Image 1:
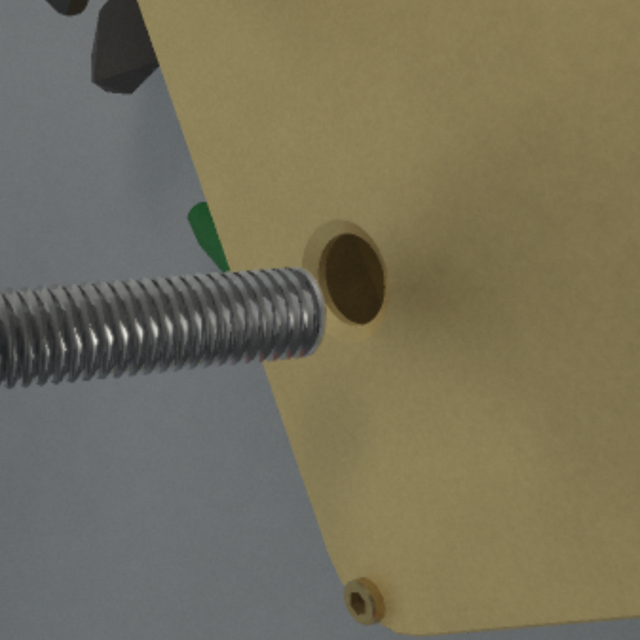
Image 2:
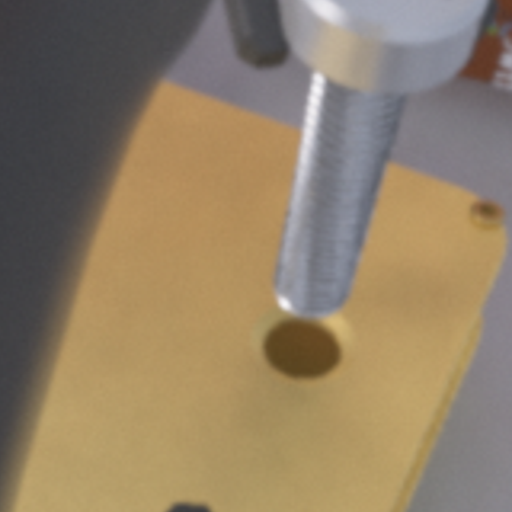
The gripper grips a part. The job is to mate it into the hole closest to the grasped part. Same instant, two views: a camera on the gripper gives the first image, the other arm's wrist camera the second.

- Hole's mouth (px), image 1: (343, 281)
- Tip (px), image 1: (302, 311)
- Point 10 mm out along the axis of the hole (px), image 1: (283, 292)
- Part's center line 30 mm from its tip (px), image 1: (83, 331)
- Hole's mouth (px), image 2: (303, 342)
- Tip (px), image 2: (311, 287)
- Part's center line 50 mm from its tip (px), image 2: (367, 58)
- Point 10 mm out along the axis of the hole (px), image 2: (309, 299)
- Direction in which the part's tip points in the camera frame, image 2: [-0.15, 0.62, 0.77]
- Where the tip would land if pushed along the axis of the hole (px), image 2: (305, 325)
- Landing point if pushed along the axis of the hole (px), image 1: (356, 301)
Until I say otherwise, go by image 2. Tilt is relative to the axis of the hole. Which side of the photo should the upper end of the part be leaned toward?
The left.
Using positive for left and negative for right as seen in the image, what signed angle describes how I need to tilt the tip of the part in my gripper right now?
-3.2°
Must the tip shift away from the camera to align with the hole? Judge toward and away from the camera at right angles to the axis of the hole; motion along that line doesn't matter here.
No
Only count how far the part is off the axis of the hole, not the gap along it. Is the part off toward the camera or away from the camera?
away from the camera
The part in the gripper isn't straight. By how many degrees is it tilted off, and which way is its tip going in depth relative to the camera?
7.7°, tip away from the camera
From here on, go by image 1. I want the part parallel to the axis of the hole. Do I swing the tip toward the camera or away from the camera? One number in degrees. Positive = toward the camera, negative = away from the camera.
-6.6
